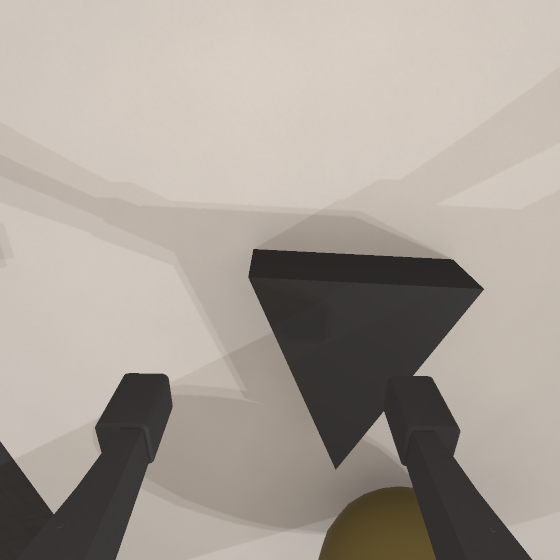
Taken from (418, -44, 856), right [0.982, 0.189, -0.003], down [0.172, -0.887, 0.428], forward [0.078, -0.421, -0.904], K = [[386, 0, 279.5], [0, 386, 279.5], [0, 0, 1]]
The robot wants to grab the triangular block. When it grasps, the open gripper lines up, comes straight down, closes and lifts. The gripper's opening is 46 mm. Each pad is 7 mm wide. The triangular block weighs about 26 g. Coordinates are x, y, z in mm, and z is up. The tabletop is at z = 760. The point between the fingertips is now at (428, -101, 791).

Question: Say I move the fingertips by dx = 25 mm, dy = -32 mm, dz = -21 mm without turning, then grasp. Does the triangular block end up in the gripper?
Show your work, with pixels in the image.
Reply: Open fingertips: (263, 436) and (413, 437)
Their height above the table: 10 mm
Way in: clear.
The fingers overlap it by 8 mm from their tips.
Width at the pads: 6 mm
Once gripped, the pads press on it about 25° from head-on.
Weight: about 26 g
Center of mass: (348, 336), 36 mm horizontally from the middle of where it's gripped
The pads can hold that.
Answer: Yes.

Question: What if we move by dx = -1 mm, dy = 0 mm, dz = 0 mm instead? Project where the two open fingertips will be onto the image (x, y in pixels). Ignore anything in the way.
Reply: (168, 390) and (382, 392)

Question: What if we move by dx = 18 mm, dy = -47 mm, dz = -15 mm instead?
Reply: (233, 484) and (384, 485)

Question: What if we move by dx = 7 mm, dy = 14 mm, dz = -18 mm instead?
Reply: (221, 302) and (410, 304)
